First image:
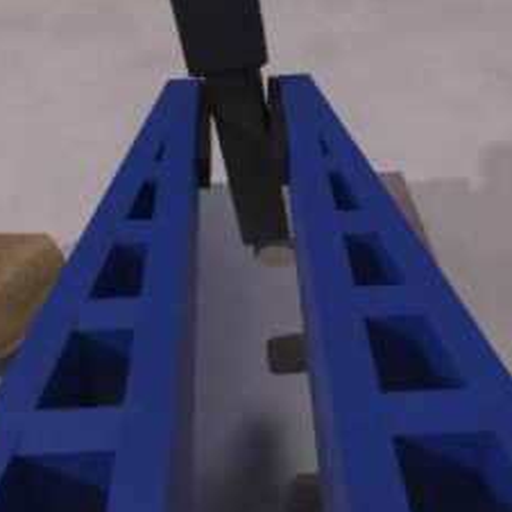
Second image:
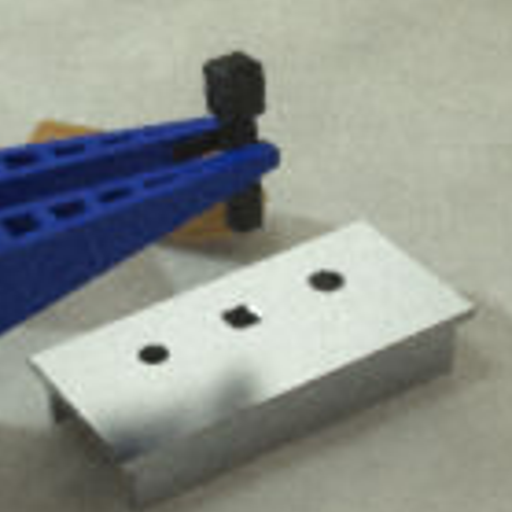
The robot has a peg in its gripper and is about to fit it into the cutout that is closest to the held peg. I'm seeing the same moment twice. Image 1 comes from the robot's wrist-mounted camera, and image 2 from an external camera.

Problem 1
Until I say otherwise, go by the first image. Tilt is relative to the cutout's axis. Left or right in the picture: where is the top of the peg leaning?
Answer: Left

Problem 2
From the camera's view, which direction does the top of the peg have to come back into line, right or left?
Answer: Right

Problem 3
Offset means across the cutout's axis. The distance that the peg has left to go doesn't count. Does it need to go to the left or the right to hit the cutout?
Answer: right

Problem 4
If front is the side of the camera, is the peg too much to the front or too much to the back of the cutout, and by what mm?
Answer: Too much to the back, 3 mm.

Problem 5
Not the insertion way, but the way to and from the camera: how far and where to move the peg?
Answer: 3 mm closer to the camera
